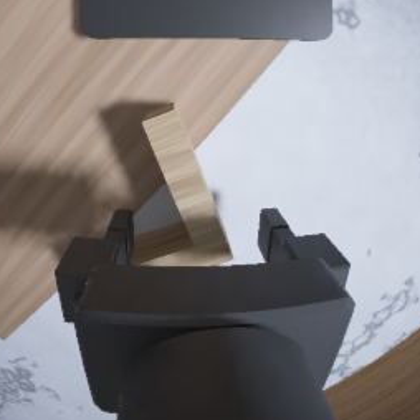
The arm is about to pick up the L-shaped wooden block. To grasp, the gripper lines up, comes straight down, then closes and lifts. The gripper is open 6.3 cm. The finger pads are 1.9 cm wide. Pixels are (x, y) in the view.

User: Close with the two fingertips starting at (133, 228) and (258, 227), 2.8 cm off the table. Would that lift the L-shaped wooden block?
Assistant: Yes
